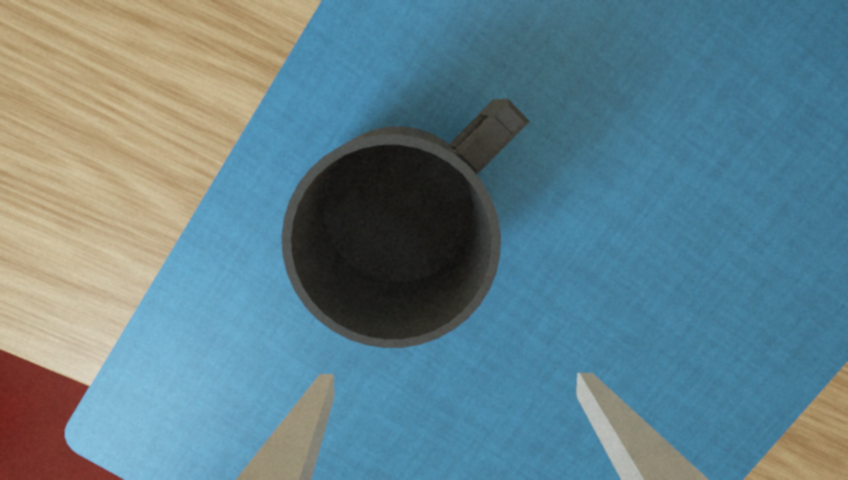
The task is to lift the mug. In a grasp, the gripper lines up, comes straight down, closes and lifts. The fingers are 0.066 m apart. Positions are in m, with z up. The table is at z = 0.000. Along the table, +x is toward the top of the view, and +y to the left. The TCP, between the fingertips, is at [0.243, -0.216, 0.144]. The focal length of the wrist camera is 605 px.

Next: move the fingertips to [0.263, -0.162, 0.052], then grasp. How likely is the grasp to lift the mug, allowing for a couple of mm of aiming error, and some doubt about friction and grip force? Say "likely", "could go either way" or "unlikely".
likely
